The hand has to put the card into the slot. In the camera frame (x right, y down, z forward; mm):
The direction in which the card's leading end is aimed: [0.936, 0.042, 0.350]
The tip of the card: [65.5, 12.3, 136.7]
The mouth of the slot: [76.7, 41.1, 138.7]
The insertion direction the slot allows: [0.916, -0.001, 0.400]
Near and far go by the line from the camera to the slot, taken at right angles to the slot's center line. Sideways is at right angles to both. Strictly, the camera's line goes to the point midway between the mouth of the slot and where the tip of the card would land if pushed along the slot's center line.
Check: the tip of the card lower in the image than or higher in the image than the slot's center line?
Higher
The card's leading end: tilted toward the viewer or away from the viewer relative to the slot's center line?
Toward
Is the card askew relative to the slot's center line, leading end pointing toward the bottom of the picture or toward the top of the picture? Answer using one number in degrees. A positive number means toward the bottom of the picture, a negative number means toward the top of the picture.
3
